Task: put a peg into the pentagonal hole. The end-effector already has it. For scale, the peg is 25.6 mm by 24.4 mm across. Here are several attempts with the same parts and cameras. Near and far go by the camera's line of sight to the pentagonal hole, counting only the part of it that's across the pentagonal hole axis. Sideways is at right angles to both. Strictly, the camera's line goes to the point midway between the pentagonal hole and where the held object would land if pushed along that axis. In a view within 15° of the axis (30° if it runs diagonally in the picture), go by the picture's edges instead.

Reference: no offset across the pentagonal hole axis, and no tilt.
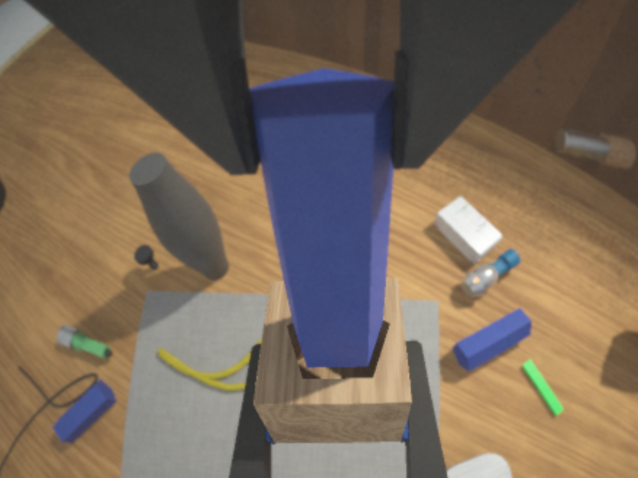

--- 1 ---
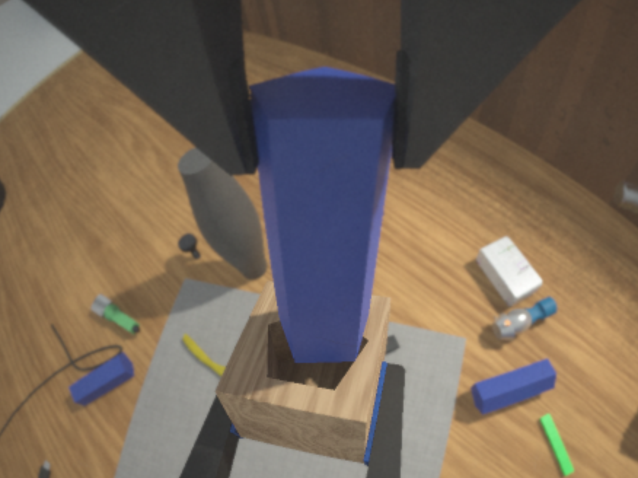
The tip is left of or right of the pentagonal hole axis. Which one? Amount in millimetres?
3.8 mm right
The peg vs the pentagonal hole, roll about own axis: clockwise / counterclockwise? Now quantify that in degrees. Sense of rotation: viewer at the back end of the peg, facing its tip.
16° counterclockwise
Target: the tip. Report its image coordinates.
(324, 328)
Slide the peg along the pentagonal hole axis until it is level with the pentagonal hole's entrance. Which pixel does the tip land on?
(325, 335)

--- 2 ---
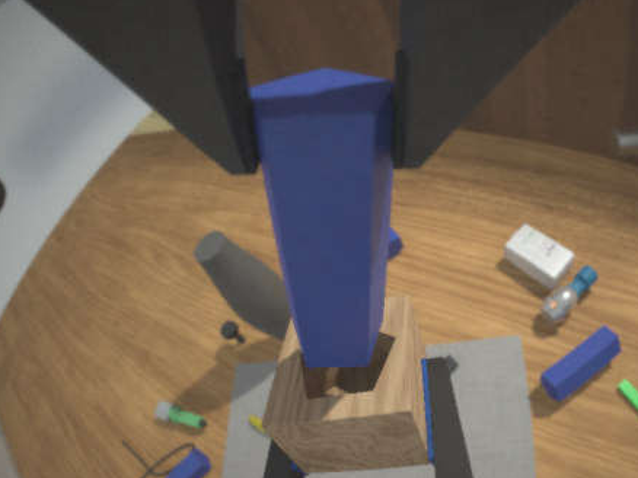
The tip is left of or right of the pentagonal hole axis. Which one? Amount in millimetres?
1.7 mm right
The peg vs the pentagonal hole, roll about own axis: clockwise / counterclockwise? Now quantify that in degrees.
4° counterclockwise
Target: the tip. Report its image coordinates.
(337, 333)
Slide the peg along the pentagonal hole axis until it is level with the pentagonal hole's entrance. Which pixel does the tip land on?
(346, 350)

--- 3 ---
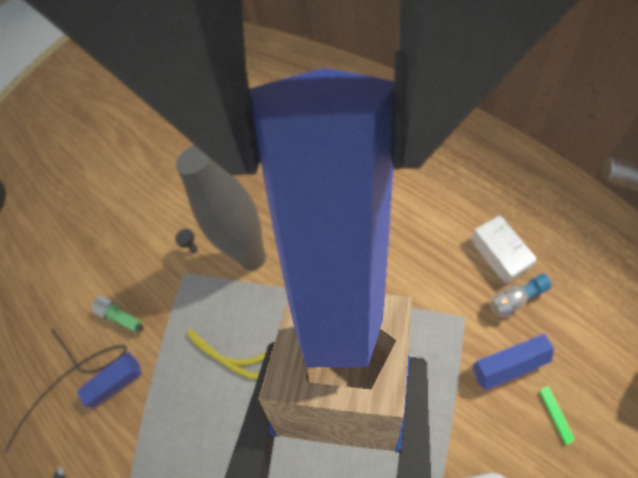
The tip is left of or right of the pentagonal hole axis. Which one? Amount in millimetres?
1.9 mm left
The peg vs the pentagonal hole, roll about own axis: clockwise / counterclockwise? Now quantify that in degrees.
9° counterclockwise
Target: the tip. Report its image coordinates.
(337, 333)
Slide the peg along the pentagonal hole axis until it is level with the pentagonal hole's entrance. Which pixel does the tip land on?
(339, 353)

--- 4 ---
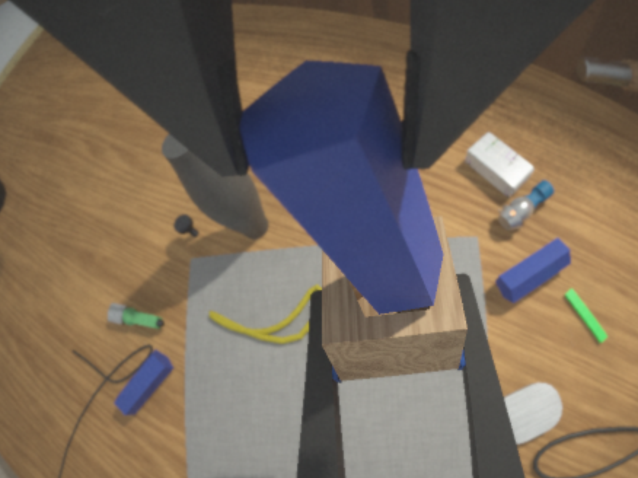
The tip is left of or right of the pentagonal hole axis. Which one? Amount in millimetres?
2.8 mm right
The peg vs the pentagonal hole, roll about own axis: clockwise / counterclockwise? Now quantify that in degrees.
2° clockwise
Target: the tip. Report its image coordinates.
(402, 275)
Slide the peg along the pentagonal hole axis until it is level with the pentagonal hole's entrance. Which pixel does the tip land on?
(402, 282)

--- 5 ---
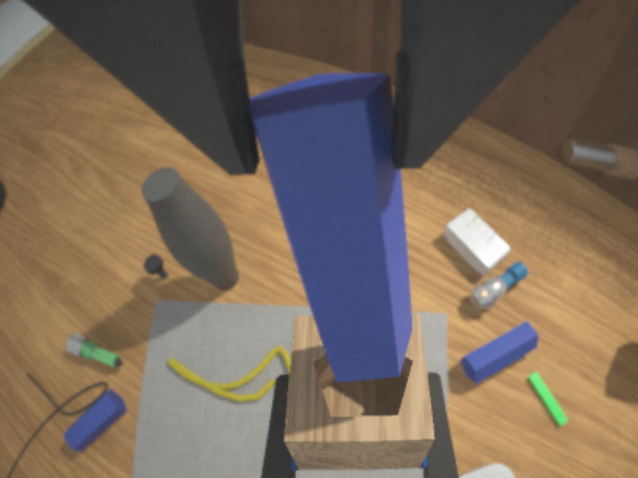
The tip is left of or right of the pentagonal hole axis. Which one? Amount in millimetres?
0.6 mm right
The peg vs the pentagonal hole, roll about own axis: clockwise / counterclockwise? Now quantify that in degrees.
0°
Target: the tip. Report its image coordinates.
(366, 345)
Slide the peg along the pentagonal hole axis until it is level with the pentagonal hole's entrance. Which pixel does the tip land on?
(365, 370)

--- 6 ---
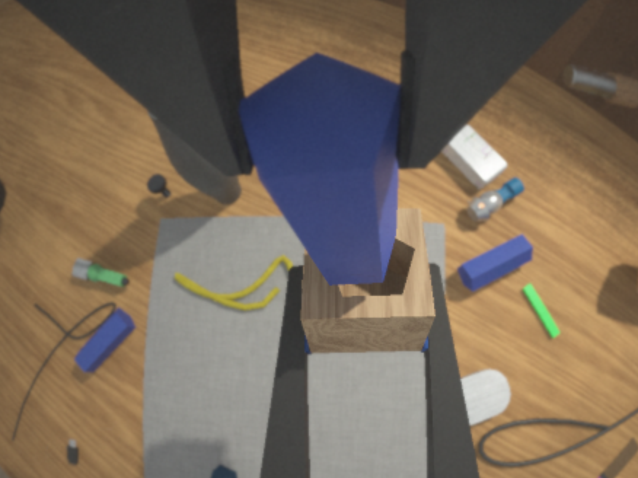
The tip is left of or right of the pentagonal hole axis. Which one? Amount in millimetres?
5.1 mm left
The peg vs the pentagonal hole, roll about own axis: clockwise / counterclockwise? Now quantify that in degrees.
0°
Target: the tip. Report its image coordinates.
(354, 249)
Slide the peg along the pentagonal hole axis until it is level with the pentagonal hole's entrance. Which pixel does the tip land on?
(355, 265)
